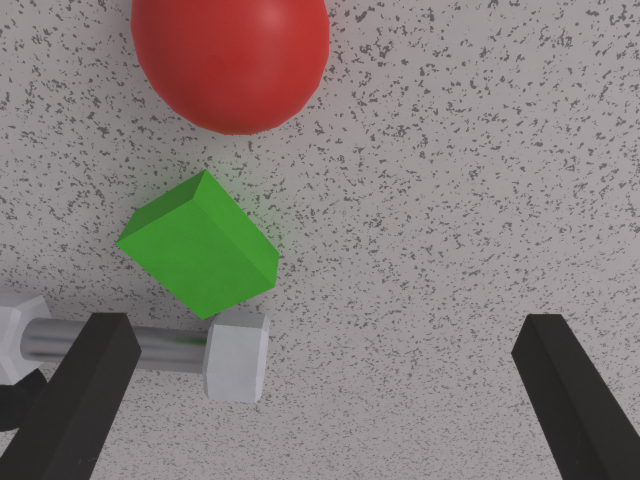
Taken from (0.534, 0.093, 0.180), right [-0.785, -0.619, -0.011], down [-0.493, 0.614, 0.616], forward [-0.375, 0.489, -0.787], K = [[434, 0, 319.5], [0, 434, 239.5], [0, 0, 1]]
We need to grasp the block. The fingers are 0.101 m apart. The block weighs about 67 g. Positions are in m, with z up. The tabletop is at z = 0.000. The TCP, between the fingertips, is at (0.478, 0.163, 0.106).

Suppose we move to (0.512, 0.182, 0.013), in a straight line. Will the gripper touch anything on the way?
No
